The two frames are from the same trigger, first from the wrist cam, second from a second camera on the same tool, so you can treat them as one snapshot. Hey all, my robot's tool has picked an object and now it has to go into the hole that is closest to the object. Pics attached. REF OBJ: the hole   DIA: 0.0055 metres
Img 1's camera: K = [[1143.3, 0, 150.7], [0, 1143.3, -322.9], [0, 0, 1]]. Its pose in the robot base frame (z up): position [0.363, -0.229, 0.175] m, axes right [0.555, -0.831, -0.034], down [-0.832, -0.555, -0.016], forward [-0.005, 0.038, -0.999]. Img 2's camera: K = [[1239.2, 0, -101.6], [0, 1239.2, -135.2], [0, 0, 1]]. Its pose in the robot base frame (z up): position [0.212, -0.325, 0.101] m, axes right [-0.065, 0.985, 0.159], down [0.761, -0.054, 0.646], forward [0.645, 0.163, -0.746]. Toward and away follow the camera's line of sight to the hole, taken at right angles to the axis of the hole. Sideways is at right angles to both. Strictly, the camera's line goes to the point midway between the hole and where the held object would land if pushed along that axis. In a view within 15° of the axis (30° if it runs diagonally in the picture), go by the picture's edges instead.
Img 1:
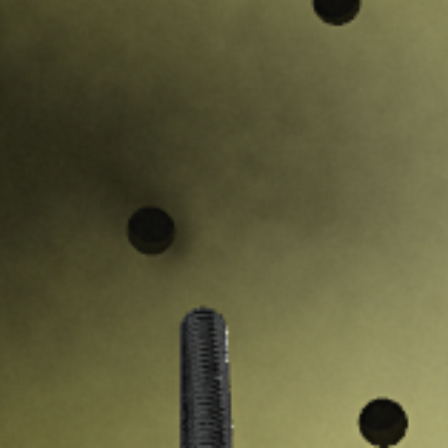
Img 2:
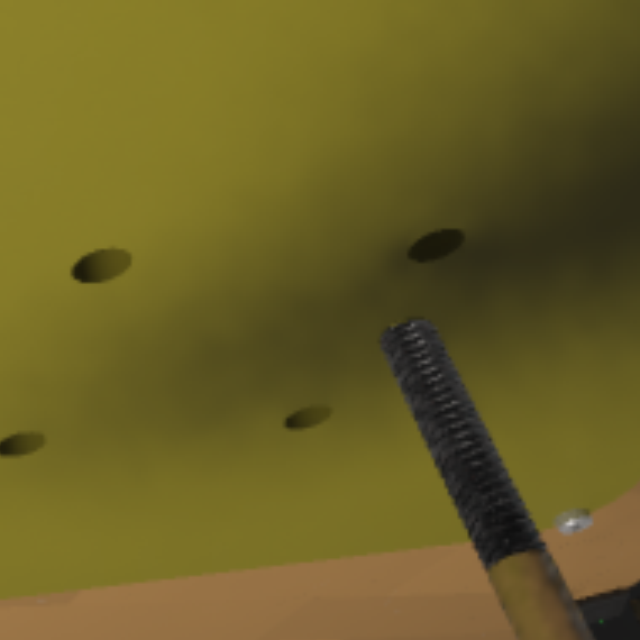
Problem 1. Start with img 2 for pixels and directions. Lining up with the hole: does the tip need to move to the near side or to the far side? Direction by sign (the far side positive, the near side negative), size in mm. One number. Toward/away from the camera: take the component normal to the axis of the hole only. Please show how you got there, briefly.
Img 2: tip at (406, 334), hole at (436, 245)
Img 1: tip at (203, 327), hole at (150, 230)
Let g be the gap along the axis, d the offset away from img 2's camera, and s the offset to the right in img 2
s ≈ -6.0 mm
In img 2 it looks 5.5 mm out along the axis: 0.91 g + 0.42 d + 0.01 s = 5.5
In img 1 it looks 8.7 mm out along the axis: 0.42 g - 0.91 d + 0.05 s = 8.7
Solving: g = 8.8 mm, d = -5.8 mm
So: 5.8
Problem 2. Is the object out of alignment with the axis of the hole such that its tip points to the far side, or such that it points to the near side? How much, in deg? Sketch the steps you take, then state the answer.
If it were straight, the object would be seen about 68° from end-on
It's seen about 60° from end-on
Its tail end leans 68 - 60 = 8° to the near side, so its tip points to the far side
So: 8° to the far side
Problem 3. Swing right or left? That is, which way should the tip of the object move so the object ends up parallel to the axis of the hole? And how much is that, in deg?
0°
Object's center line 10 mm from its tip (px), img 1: (205, 397)
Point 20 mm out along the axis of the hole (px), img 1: (143, 328)
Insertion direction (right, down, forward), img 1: [0.03, 0.02, 1.00]
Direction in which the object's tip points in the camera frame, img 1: [0.03, -0.11, 0.99]
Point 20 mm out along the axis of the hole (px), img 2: (554, 460)
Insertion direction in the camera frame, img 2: [-0.16, -0.65, 0.75]
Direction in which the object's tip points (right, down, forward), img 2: [-0.09, -0.57, 0.82]
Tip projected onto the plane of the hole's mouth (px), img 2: (361, 244)
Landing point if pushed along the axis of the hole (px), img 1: (202, 284)
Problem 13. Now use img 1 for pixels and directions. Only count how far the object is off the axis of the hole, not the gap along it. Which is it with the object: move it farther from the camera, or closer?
Move it closer to the camera, 5.7 mm.
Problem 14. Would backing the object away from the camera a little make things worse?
Yes
